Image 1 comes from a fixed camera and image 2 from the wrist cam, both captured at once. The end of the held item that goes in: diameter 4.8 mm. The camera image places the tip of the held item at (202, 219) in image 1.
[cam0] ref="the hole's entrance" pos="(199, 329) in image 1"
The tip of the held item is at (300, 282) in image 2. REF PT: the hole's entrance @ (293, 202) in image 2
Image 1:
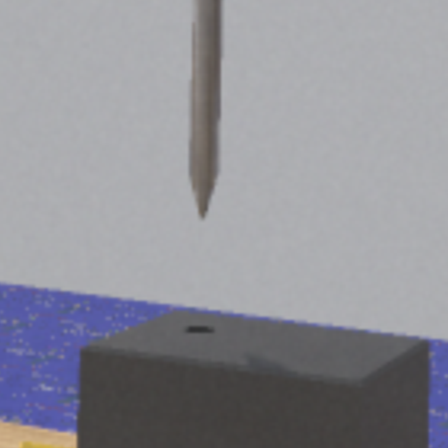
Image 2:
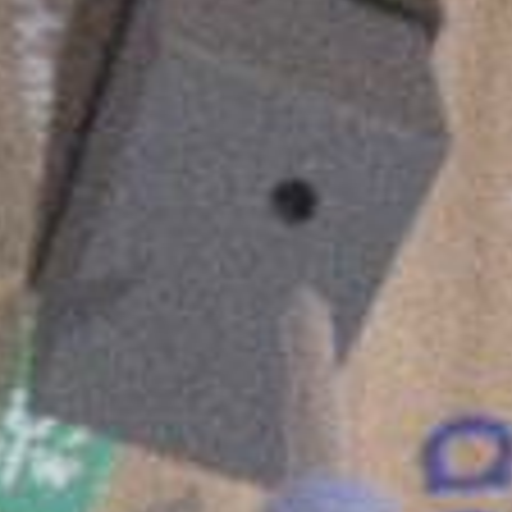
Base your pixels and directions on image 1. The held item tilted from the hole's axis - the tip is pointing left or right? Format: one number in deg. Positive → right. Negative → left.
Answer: 0
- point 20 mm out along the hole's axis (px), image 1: (203, 203)
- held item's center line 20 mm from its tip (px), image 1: (205, 93)
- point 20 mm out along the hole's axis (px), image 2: (300, 296)
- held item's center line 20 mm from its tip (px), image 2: (310, 391)
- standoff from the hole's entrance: 1.7 cm
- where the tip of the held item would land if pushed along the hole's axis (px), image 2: (293, 200)
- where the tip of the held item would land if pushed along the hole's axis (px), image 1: (198, 329)
